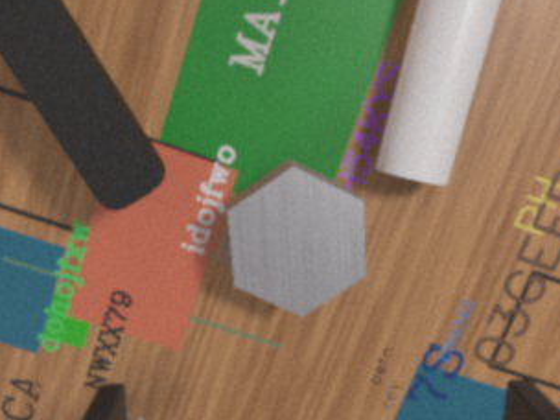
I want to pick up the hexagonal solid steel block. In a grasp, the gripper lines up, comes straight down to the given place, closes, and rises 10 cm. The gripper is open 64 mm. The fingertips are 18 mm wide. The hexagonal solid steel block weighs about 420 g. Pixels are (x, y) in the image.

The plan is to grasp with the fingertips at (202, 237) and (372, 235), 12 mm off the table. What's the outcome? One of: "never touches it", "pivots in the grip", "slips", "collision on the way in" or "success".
success
